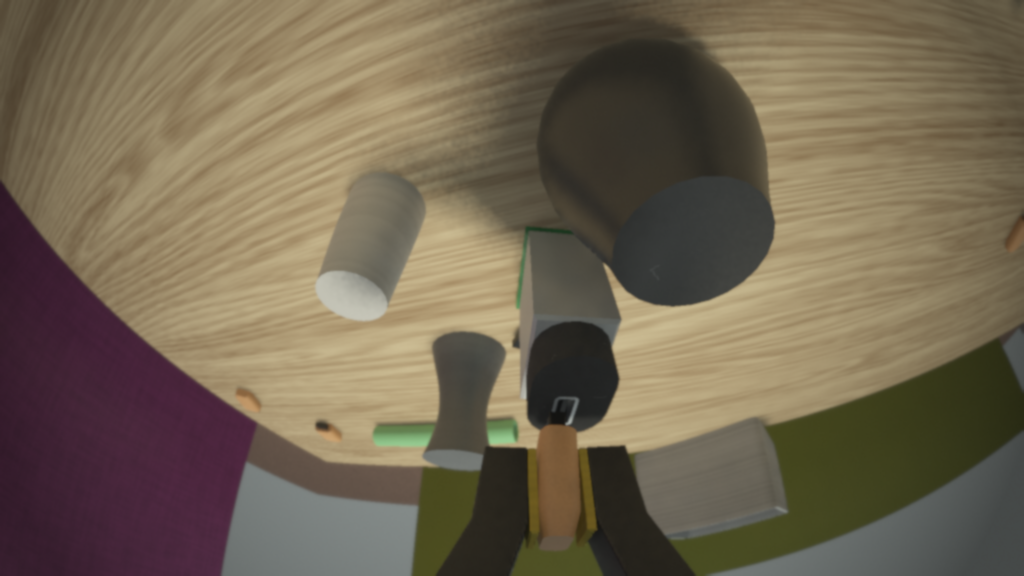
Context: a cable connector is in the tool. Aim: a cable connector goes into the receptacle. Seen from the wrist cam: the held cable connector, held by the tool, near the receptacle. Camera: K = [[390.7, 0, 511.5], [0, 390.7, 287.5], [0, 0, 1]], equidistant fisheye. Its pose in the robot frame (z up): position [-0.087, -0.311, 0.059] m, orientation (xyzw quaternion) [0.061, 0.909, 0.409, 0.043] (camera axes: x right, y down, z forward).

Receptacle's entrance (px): (563, 411)
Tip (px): (554, 422)
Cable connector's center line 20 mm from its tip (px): (555, 491)
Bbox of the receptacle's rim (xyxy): [551, 398, 576, 423]
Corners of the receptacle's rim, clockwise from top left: (558, 398), (576, 399), (568, 423), (551, 422)
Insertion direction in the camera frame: [0.01, -0.59, 0.81]
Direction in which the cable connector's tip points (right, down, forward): [0.06, -0.59, 0.80]
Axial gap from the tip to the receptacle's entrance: 2.7 mm
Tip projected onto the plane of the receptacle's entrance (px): (554, 414)
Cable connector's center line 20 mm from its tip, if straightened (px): (559, 491)
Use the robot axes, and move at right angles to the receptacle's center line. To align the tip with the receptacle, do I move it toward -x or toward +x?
-x
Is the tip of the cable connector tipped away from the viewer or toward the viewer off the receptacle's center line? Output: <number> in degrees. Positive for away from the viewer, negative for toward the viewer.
0
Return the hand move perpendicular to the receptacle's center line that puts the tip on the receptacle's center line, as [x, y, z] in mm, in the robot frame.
[-2.5, -0.8, -0.3]
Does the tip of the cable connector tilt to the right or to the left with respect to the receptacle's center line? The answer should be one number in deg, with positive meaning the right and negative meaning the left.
+3
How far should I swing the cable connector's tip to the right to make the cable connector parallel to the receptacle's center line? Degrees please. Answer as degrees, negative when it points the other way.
-3
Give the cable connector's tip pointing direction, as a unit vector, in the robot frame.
[0.00, 0.21, -0.98]
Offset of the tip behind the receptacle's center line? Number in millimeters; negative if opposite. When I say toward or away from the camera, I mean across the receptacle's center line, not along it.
+0.8
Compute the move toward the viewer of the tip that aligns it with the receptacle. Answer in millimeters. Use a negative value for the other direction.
+0.8
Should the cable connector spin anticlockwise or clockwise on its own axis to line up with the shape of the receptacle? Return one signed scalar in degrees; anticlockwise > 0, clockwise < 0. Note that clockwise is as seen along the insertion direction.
-2
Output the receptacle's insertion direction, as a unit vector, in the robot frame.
[0.05, 0.21, -0.98]
